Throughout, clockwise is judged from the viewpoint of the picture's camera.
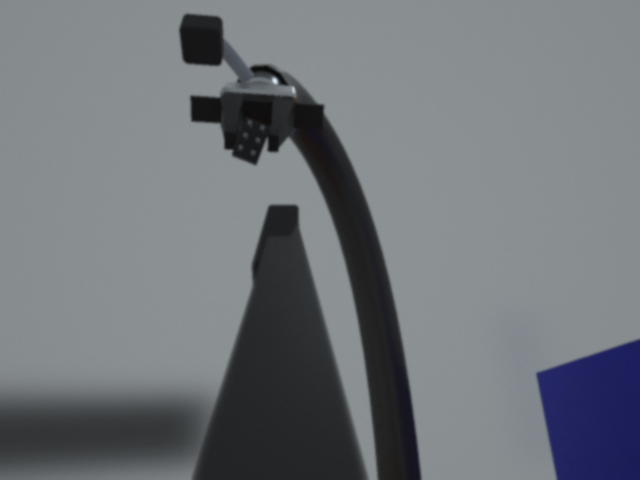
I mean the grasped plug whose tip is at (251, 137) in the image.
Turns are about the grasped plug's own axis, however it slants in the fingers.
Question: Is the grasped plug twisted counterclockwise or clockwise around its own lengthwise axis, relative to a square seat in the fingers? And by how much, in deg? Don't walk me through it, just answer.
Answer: clockwise, 18°
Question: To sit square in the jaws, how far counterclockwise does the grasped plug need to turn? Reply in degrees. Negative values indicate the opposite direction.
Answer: 18
